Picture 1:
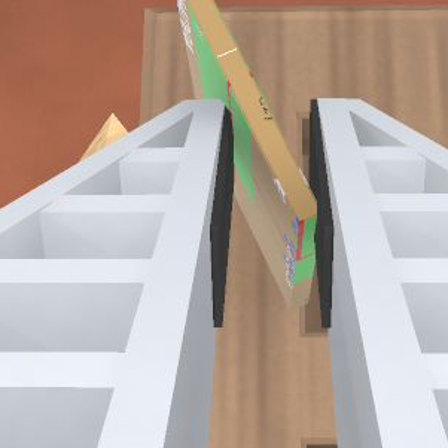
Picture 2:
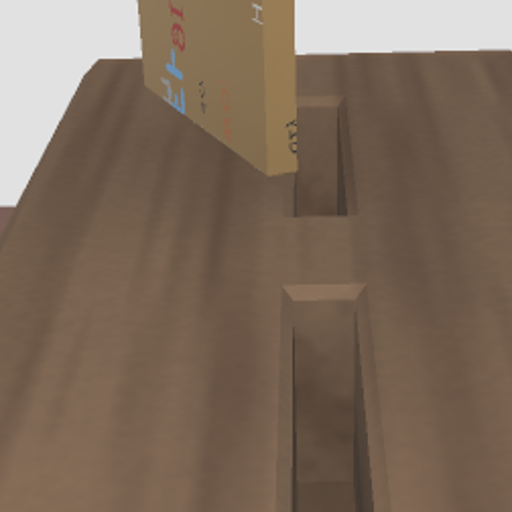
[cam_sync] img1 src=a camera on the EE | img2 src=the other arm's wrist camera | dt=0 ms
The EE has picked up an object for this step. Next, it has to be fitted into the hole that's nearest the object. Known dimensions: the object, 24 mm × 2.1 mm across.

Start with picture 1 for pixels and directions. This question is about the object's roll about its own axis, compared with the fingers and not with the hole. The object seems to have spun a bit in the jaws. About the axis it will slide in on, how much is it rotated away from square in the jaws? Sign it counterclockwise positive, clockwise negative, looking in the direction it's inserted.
25°
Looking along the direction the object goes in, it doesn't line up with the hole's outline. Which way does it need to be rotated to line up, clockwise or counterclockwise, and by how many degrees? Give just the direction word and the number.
clockwise 25
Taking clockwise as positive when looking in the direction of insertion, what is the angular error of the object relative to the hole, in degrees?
-25°
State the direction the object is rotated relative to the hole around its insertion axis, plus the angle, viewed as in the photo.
counterclockwise, 25°
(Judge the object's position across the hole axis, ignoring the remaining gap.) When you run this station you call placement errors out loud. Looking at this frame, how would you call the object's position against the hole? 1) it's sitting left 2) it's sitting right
1
